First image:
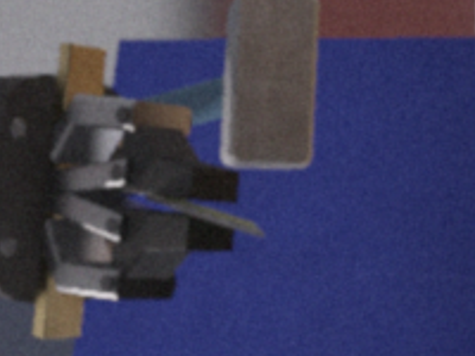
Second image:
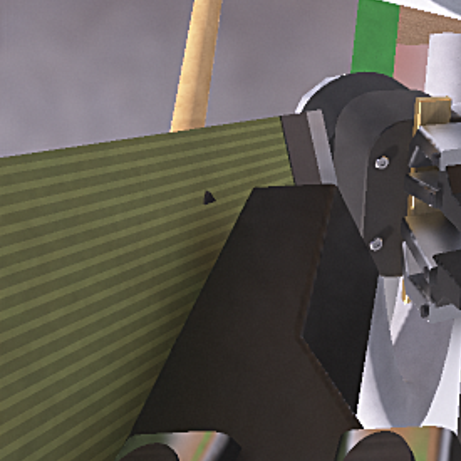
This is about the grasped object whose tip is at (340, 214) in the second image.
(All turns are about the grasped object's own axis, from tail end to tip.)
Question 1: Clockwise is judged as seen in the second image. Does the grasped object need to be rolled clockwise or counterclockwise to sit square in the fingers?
Clockwise
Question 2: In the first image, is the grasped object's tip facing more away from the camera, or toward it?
Toward
